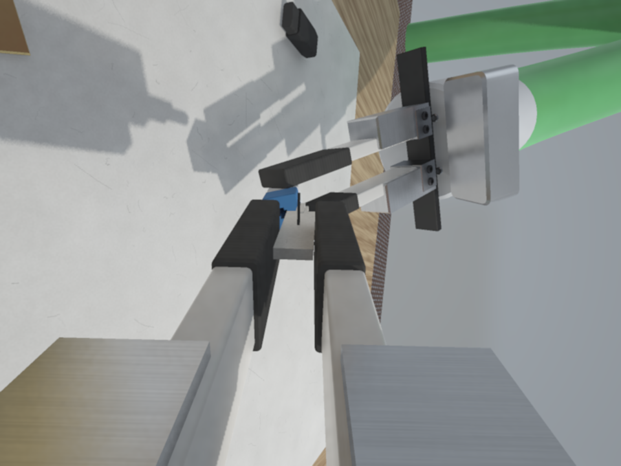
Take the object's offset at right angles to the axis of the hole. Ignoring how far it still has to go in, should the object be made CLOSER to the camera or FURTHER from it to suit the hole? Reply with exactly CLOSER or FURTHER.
FURTHER

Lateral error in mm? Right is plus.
7.5 mm

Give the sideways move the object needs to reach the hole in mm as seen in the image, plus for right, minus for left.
-7.5 mm

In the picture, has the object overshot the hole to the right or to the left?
It has overshot to the right.

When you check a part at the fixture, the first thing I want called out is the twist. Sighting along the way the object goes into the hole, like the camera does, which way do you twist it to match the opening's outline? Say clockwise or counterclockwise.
counterclockwise
